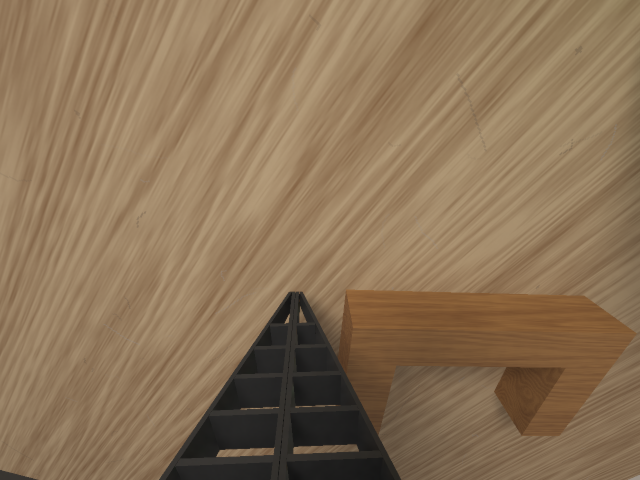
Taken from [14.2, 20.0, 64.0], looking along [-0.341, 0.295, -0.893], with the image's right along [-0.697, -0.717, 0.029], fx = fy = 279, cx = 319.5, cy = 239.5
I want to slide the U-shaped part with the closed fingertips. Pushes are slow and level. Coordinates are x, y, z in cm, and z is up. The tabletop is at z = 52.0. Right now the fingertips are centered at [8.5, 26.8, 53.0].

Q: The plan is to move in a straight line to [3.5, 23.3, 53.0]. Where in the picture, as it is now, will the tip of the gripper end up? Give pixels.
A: [413, 313]

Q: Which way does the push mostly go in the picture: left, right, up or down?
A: right

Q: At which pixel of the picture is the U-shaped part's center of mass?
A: [464, 354]

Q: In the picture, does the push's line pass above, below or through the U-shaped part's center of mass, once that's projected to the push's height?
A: Above it

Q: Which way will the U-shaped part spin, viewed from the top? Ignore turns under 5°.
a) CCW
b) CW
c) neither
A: b

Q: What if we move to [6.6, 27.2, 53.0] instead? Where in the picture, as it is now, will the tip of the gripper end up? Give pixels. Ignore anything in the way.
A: [316, 323]
